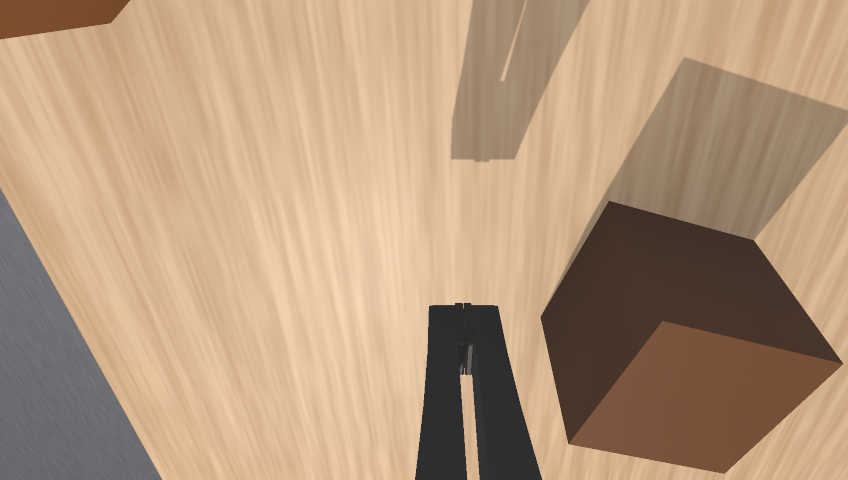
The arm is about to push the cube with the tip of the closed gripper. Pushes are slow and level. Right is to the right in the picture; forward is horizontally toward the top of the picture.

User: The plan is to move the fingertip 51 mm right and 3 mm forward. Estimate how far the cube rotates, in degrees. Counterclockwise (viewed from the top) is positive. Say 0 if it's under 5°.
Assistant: -23
